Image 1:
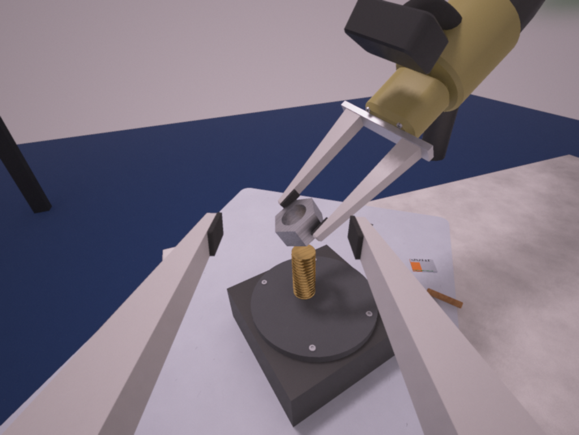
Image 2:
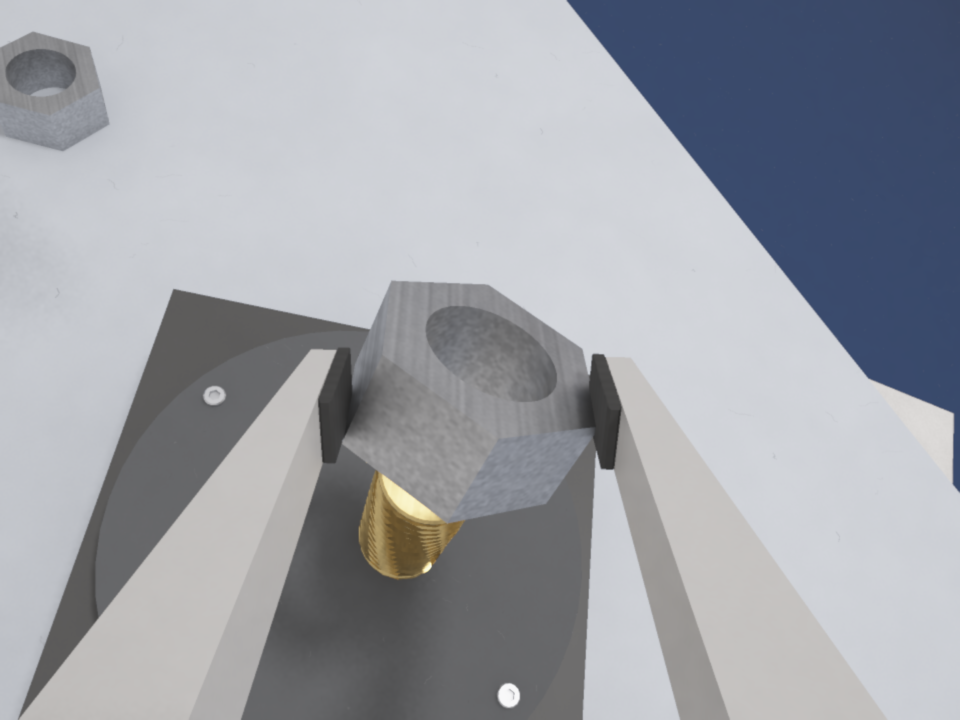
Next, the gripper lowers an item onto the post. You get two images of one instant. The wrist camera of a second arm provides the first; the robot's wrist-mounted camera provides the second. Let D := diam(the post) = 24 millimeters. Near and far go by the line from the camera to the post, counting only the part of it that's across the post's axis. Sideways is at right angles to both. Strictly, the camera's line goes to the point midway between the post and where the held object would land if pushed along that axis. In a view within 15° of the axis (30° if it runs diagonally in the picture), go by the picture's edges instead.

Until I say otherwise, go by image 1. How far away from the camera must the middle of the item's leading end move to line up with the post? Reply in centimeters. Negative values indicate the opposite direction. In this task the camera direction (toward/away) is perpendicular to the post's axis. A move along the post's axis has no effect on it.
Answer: +0.01
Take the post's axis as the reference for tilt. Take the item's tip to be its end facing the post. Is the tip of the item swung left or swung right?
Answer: It's swung right.
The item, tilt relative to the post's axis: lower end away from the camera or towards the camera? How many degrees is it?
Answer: 6° away
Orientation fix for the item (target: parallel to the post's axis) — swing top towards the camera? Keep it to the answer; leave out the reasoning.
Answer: no
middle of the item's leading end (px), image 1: (304, 229)
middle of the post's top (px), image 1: (303, 250)
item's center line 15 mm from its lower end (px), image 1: (296, 218)
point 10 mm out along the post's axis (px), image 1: (303, 242)
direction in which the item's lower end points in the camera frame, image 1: [0.50, 0.67, 0.55]
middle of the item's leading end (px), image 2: (447, 433)
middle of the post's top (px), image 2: (432, 470)
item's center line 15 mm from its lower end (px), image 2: (480, 374)
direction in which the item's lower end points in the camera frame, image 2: [-0.40, 0.74, 0.54]
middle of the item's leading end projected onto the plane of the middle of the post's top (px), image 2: (427, 475)
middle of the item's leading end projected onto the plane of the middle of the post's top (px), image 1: (305, 250)
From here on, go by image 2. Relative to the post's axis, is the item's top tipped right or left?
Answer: right
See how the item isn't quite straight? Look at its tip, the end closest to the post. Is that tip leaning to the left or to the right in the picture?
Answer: Left
